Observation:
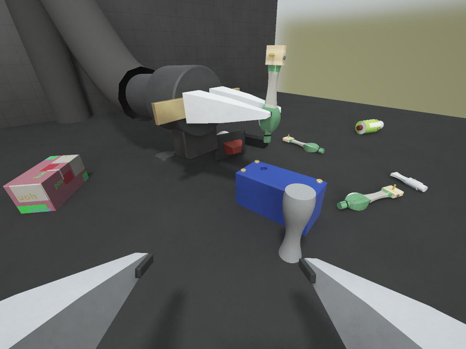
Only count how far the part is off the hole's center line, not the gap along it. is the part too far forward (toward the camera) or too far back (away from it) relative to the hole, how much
too far back, 4.1 mm
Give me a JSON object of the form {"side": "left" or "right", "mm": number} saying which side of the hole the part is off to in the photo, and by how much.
{"side": "right", "mm": 1.7}
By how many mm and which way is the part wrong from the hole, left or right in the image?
1.7 mm right
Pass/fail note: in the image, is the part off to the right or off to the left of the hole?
Off to the right
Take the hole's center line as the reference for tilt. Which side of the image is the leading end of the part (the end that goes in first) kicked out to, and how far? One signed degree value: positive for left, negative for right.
2°
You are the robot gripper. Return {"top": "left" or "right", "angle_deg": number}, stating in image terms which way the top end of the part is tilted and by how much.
{"top": "right", "angle_deg": 2}
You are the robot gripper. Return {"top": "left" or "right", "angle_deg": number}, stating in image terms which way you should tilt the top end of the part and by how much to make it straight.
{"top": "left", "angle_deg": 2}
